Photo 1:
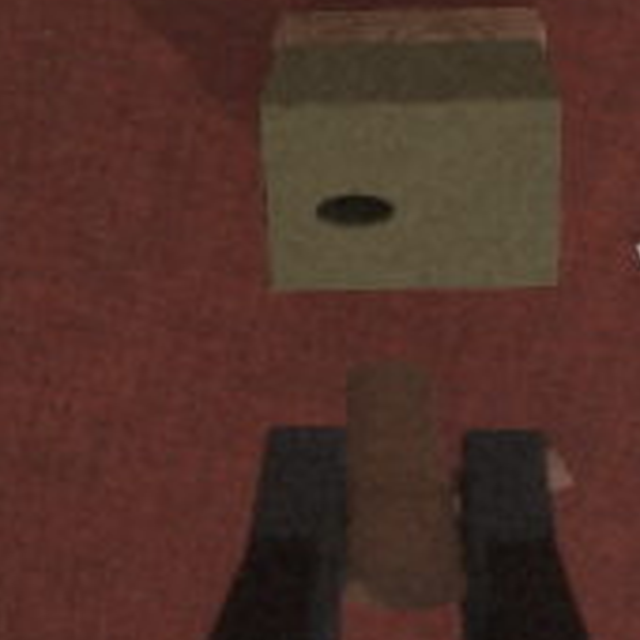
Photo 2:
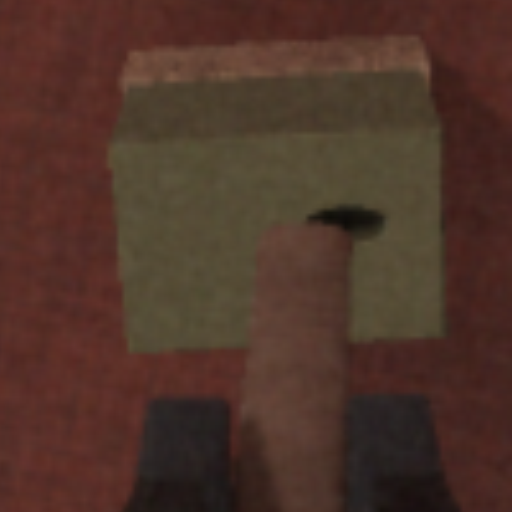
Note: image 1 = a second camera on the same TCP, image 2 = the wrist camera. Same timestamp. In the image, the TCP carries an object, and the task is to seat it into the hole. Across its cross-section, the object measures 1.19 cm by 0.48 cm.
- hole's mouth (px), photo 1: (353, 211)
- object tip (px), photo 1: (388, 375)
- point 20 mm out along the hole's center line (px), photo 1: (348, 261)
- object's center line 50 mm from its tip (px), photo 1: (401, 514)
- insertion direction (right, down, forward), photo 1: [0.06, -0.43, 0.90]
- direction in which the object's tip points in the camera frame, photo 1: [0.02, -0.25, 0.97]
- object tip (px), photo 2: (305, 239)
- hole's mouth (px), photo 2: (345, 226)
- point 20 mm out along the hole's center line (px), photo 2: (351, 271)
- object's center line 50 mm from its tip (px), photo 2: (292, 476)
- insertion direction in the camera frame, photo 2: [0.02, -0.43, 0.90]
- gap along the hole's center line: 36.8 mm
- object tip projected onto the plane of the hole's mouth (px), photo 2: (300, 160)
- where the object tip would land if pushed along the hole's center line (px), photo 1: (392, 269)
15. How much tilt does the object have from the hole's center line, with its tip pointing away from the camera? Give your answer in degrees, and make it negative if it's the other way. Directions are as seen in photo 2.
-11
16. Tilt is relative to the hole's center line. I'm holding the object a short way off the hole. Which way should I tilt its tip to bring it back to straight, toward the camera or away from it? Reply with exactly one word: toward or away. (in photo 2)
away
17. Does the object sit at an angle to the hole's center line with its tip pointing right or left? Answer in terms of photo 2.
right
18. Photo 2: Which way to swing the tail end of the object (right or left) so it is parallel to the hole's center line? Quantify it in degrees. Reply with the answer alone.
right, 3°
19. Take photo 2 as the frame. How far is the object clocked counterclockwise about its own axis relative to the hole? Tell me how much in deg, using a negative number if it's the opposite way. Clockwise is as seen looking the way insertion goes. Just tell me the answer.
-2
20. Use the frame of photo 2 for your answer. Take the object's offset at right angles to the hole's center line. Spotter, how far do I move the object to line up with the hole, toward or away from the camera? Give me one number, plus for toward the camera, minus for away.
-10.7 mm
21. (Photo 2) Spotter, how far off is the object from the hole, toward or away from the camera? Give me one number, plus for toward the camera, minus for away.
+10.7 mm
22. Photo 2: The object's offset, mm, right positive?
-5.7 mm
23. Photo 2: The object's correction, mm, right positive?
5.7 mm
